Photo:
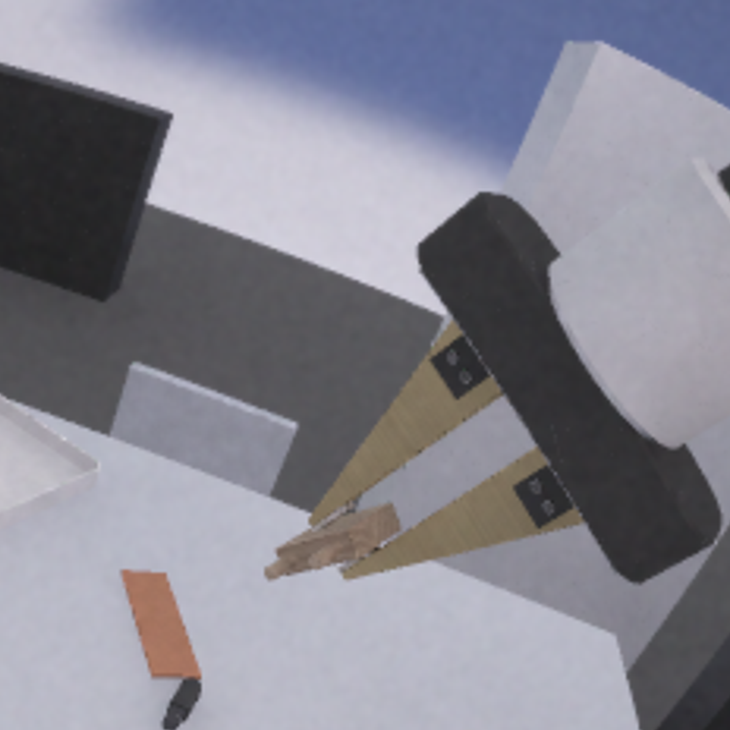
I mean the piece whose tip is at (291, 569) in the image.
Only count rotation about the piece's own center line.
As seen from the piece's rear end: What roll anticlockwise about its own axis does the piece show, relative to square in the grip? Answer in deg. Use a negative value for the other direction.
15
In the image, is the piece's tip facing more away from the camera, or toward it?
toward
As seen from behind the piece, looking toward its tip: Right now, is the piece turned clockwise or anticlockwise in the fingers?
anticlockwise
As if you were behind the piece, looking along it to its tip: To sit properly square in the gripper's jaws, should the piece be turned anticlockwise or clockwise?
clockwise
